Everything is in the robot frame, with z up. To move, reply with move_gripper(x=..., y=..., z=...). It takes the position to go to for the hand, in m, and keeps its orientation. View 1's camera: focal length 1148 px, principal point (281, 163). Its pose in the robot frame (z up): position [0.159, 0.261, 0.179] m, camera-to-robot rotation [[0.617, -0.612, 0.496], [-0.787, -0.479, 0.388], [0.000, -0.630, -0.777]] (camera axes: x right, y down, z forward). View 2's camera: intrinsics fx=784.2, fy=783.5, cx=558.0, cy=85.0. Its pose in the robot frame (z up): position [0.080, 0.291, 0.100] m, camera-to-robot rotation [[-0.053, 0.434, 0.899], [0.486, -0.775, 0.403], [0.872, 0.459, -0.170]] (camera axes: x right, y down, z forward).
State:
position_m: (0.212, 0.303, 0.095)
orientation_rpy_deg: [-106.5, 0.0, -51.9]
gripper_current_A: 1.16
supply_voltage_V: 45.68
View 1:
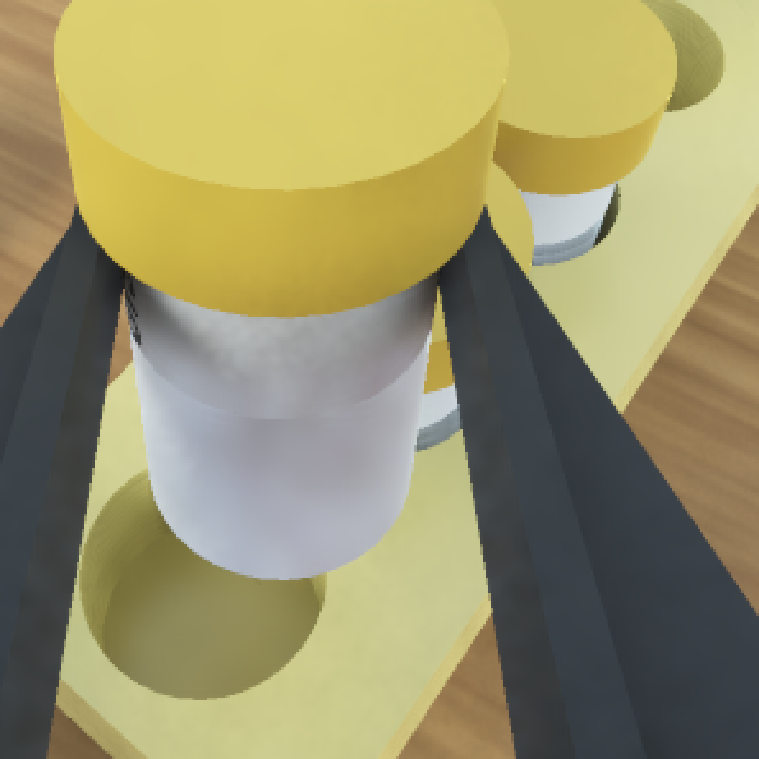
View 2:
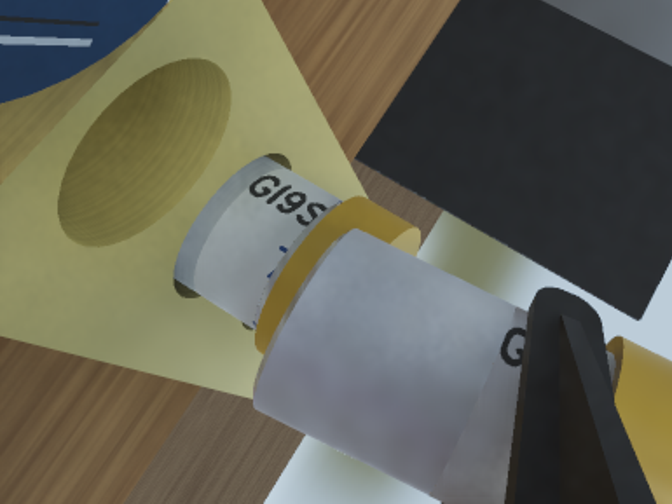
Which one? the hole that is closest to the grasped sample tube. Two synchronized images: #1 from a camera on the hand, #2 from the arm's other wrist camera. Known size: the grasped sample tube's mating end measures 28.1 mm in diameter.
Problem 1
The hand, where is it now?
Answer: (0.212, 0.303, 0.095)
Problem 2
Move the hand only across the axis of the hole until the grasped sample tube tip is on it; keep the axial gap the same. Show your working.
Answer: Now at (0.212, 0.303, 0.095)
Move by (-0.006, 0.008, 0.000)
x: 0.212 - 0.006 = 0.206
y: 0.303 + 0.008 = 0.311
z: 0.095 + 0.000 = 0.095
So: move_gripper(x=0.206, y=0.311, z=0.095)
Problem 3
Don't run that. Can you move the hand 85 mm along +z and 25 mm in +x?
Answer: move_gripper(x=0.237, y=0.303, z=0.180)
